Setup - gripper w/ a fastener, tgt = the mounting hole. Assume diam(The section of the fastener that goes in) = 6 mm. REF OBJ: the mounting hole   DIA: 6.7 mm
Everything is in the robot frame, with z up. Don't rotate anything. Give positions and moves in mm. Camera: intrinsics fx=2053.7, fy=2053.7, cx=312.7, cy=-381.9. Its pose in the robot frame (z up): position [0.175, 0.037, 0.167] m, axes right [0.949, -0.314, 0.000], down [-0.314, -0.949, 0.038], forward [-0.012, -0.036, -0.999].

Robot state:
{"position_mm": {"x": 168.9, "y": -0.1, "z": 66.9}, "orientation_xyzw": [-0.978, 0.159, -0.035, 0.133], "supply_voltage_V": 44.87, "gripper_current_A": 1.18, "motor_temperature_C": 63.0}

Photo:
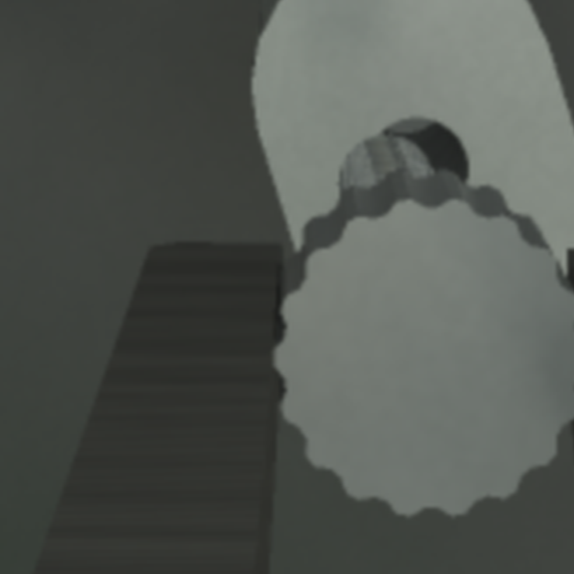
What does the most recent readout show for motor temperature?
63.0 C

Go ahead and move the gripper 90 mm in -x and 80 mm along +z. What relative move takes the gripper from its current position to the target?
{"x": -90.0, "y": 0.0, "z": 80.0}
